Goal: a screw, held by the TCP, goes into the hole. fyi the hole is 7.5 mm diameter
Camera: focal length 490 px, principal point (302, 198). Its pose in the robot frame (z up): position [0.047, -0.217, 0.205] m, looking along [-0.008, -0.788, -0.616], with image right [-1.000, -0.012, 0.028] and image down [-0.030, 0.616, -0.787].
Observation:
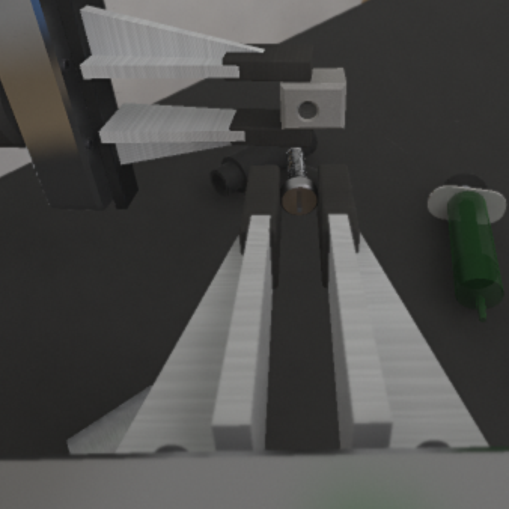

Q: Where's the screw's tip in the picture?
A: (295, 154)

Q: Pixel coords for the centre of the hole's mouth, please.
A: (307, 111)

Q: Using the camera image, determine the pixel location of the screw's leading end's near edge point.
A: (295, 146)

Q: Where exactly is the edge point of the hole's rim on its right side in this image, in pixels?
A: (317, 111)

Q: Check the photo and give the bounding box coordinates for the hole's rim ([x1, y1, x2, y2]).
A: [298, 102, 317, 120]

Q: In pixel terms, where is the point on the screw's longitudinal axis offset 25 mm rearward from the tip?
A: (299, 198)

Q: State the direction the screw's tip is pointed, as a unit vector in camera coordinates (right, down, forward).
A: [-0.06, -0.59, 0.81]

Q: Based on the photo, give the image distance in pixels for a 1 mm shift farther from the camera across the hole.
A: 2.3

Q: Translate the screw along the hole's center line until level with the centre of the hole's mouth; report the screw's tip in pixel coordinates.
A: (295, 108)

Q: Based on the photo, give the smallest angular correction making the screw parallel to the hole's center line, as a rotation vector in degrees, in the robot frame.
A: [0, 0, -3]

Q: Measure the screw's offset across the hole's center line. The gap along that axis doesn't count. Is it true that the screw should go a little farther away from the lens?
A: Yes

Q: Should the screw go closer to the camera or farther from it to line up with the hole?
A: Farther

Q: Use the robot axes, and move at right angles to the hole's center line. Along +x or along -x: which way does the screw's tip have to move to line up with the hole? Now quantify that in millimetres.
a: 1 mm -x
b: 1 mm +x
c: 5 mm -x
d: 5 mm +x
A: c

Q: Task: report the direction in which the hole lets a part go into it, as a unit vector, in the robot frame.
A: [0.02, -1.00, -0.03]
